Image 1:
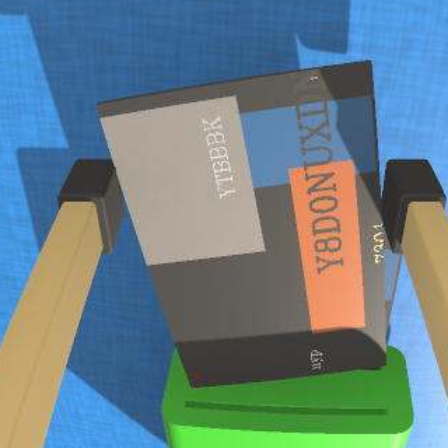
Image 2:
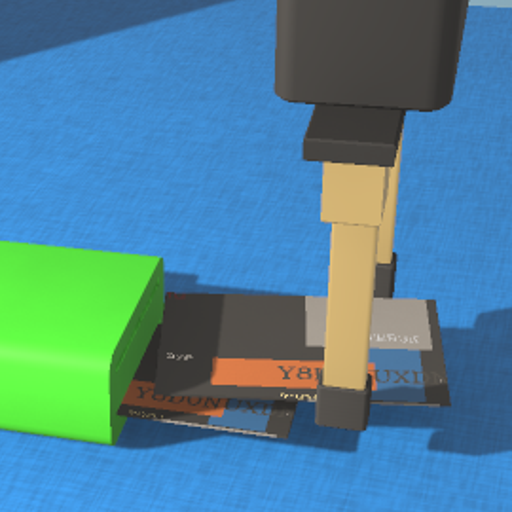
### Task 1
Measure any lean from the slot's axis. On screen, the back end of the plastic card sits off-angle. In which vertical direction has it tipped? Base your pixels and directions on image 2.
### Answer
Up
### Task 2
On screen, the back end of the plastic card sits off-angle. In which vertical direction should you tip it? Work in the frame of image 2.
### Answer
Down
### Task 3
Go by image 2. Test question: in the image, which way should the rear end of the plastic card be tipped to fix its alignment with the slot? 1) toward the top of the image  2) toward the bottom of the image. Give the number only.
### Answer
2
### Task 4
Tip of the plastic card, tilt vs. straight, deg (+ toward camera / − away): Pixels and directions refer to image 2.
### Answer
8°
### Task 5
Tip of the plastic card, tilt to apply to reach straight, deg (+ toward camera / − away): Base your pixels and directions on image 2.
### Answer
-8°
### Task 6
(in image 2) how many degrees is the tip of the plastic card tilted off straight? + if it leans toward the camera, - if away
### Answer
+8°
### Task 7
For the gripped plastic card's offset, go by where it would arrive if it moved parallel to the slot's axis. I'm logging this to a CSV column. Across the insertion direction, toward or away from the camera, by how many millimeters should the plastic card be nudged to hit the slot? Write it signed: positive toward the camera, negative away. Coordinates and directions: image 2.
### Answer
3.2
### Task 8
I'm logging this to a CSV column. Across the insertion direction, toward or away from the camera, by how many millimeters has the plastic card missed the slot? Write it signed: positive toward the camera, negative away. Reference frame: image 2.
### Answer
-3.2
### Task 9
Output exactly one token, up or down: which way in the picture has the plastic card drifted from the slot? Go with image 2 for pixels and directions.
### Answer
down
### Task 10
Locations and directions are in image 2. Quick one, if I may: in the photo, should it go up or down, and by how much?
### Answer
Up, 5.0 mm
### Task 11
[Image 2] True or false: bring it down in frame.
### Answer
False
